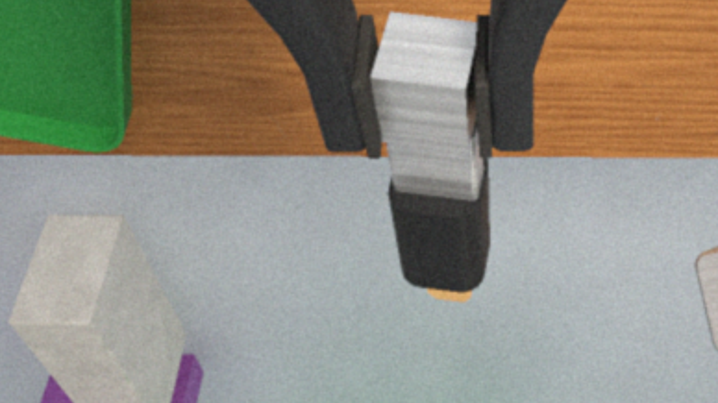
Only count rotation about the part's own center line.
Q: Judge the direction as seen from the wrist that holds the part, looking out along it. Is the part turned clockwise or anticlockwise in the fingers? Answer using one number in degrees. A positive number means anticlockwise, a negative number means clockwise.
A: -8
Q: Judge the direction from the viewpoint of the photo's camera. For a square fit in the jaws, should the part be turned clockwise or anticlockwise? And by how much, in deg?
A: anticlockwise, 8°
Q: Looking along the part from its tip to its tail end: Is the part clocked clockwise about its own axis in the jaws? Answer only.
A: no
